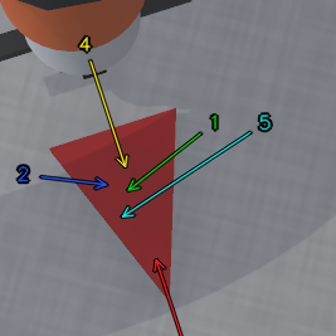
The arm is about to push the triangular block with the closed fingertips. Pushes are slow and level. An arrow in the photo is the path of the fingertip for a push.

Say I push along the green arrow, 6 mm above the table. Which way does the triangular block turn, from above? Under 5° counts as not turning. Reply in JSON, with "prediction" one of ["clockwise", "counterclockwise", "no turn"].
{"prediction": "counterclockwise"}
